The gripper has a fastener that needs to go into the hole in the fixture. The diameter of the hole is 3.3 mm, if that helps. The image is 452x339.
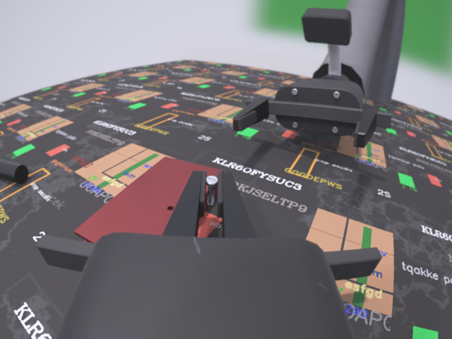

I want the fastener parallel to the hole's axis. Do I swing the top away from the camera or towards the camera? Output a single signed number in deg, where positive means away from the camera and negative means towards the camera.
10.9
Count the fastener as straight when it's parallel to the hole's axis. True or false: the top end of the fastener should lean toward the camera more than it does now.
False
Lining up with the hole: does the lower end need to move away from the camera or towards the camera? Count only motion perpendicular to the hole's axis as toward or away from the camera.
Towards
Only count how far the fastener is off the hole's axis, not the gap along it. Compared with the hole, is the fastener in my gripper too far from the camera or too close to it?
It's too far from the camera.
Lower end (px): (210, 203)
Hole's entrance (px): (170, 208)
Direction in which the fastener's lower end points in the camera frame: [-0.07, 0.75, 0.65]
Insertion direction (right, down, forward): [-0.06, 0.86, 0.50]
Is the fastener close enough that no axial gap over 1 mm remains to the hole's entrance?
Yes
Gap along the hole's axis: 0 mm
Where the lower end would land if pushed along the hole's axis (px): (210, 203)
